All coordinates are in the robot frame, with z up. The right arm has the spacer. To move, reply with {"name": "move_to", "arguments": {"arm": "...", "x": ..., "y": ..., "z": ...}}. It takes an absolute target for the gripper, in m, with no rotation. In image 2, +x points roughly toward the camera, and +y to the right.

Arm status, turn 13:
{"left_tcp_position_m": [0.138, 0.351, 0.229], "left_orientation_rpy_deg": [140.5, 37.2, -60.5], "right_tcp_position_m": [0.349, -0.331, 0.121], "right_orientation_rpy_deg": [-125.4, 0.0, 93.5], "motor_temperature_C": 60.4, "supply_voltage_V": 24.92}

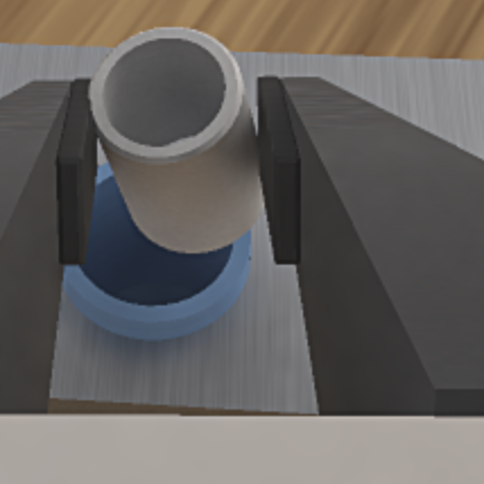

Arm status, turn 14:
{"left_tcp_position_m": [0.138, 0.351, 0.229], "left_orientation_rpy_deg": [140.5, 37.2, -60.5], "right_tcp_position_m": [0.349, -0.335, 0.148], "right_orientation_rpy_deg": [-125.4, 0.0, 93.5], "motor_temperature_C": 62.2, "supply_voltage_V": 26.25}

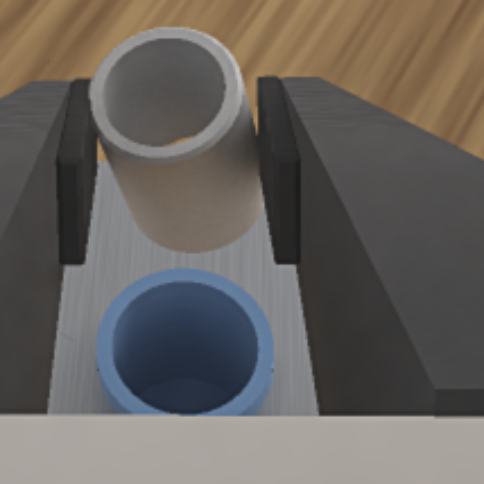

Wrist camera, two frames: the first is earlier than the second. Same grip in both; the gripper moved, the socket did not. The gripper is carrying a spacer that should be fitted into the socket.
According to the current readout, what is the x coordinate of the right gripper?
0.349 m
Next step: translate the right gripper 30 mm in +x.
{"name": "move_to", "arguments": {"arm": "right", "x": 0.379, "y": -0.335, "z": 0.148}}
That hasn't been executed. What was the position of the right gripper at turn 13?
[0.349, -0.331, 0.121]
